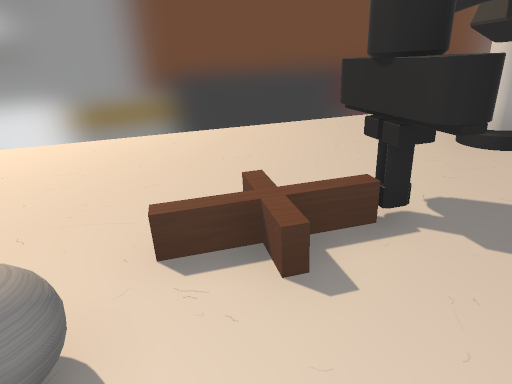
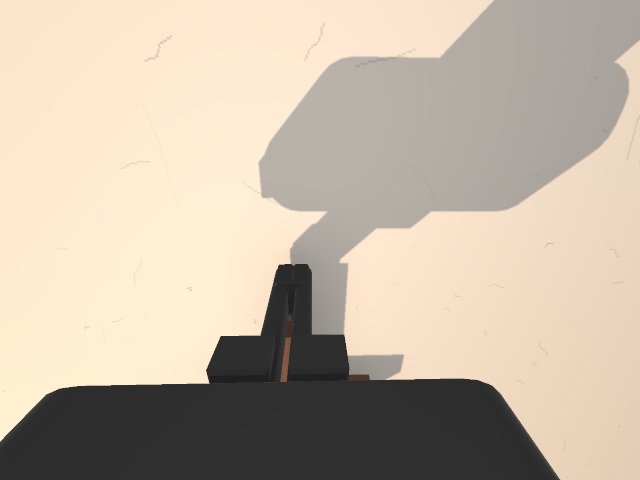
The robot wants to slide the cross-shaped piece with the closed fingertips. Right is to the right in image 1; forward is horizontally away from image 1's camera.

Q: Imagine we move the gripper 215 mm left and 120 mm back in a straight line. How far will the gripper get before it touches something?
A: About 6 mm
